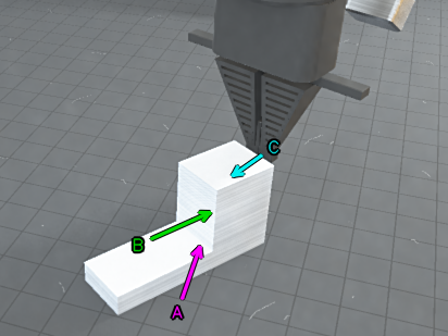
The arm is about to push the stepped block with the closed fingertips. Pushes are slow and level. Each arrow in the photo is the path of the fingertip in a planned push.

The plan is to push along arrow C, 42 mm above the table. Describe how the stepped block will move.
It slides along with almost no turn.
